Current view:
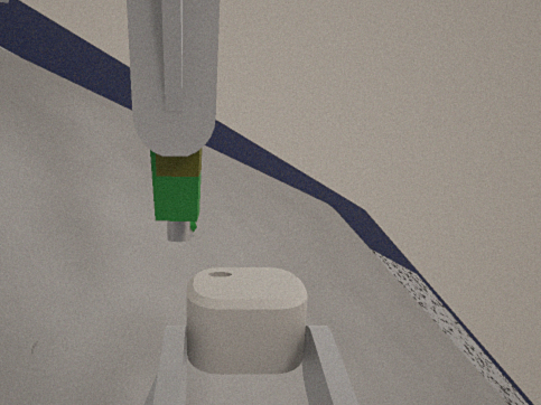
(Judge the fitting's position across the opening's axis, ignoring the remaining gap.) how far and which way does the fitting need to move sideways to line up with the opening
9 mm right
